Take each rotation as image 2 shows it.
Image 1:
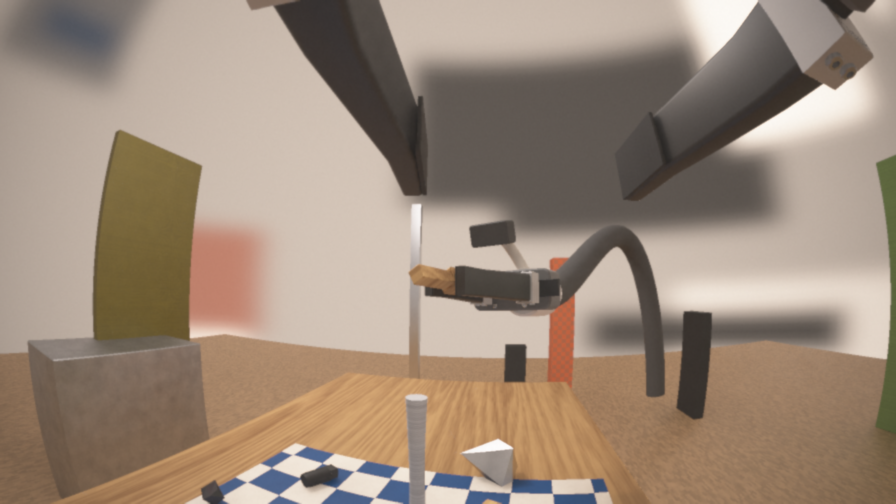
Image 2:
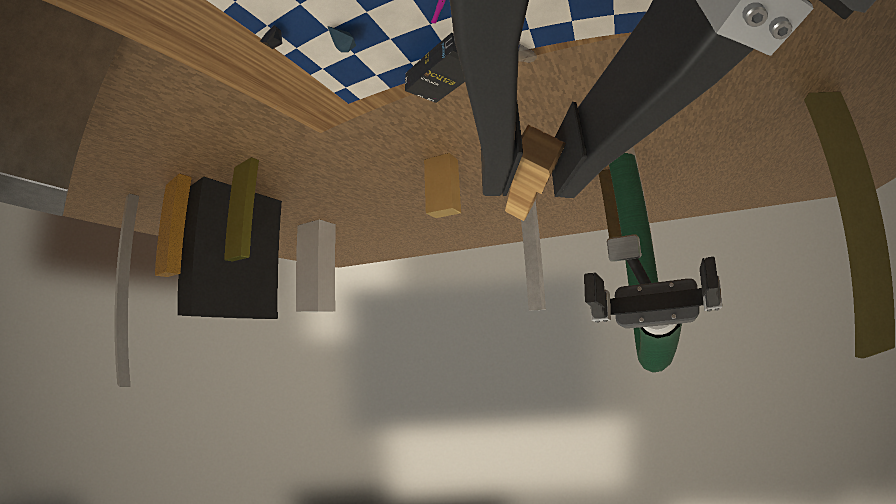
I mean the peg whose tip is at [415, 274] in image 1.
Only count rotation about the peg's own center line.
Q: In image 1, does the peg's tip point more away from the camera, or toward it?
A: Toward

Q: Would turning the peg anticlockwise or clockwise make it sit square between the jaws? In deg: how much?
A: Anticlockwise, 30.4°

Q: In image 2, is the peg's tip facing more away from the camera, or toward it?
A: Away

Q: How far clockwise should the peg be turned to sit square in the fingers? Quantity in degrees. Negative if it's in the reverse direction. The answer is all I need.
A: -30.4
